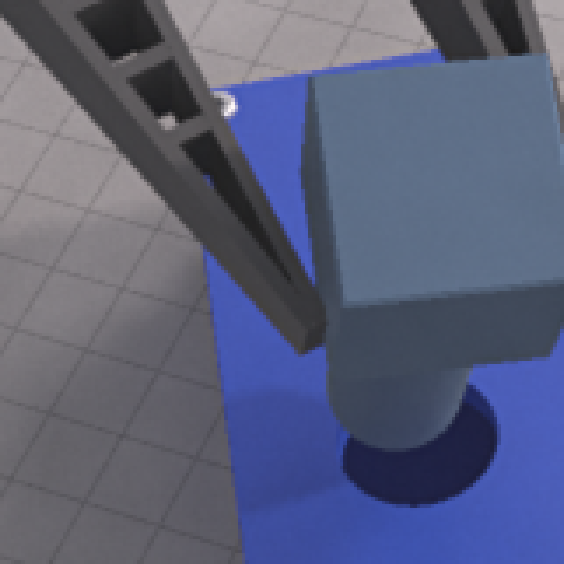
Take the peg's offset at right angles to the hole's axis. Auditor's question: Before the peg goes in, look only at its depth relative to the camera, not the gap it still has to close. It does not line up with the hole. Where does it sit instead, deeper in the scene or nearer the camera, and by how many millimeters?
Deeper in the scene, 2 mm
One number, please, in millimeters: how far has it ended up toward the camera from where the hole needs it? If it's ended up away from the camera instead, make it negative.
-2 mm
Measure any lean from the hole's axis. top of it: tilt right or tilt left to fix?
left
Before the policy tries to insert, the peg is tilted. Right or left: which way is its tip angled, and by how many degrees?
Left, 6.9 degrees
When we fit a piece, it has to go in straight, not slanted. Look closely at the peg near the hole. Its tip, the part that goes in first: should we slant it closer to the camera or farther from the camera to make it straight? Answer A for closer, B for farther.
A
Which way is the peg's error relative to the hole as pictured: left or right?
Left
